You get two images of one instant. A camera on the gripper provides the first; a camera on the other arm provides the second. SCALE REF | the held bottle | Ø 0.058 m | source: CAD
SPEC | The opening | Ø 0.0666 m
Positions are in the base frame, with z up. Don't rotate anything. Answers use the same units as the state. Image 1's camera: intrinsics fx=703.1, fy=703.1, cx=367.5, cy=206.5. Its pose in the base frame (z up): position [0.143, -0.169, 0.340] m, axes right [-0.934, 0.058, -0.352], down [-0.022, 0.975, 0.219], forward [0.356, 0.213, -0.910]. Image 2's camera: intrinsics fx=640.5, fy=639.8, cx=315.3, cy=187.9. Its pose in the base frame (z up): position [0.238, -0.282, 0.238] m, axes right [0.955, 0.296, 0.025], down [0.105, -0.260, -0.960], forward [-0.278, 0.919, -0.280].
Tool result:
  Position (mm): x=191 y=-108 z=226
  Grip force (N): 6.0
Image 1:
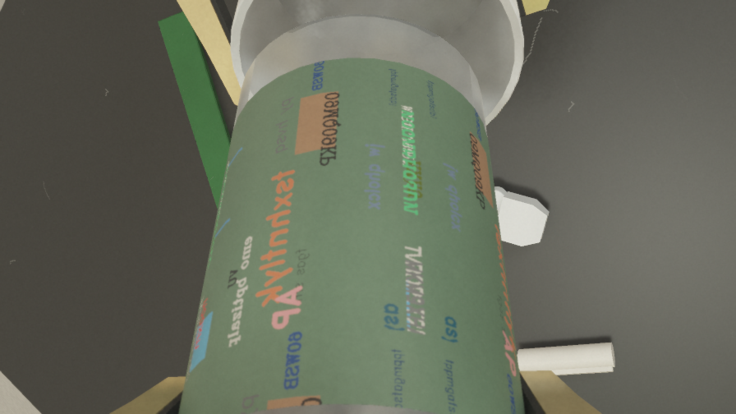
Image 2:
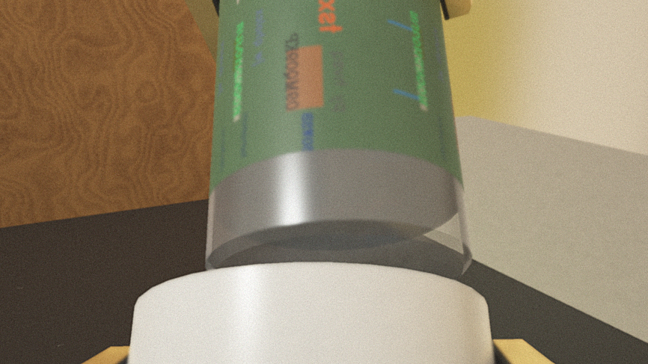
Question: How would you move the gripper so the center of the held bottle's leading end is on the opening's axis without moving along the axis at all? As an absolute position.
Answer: x=186 y=-113 z=228
